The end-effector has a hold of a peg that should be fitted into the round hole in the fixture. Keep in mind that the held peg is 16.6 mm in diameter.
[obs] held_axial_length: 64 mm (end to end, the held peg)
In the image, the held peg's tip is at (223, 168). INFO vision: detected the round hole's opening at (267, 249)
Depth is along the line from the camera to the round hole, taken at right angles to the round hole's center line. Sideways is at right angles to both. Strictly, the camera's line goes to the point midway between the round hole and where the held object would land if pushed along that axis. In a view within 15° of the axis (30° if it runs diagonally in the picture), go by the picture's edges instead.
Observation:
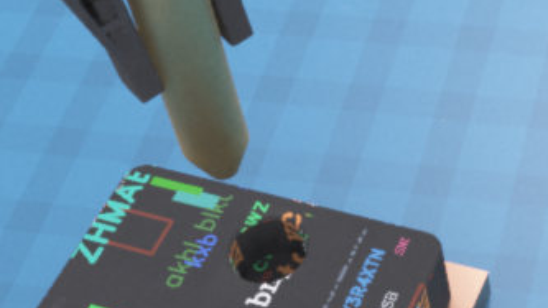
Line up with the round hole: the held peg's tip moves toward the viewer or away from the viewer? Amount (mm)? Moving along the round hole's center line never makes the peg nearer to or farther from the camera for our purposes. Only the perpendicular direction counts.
Toward, 5.2 mm
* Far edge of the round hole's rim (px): (256, 221)
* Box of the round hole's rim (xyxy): [228, 218, 306, 281]
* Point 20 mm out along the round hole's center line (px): (249, 202)
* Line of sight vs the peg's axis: 43°
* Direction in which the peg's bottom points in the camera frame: [0.04, 0.59, 0.81]
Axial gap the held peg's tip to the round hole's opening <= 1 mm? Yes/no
No
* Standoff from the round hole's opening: 29.0 mm
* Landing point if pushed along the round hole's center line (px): (252, 239)
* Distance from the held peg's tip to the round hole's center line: 5.9 mm
